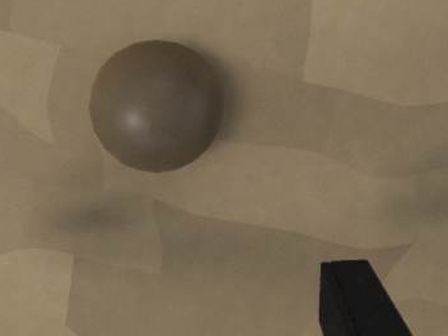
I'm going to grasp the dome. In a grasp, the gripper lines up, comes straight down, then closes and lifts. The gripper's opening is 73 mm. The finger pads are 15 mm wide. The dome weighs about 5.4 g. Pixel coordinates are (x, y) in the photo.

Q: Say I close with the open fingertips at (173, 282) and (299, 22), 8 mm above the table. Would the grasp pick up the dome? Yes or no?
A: No
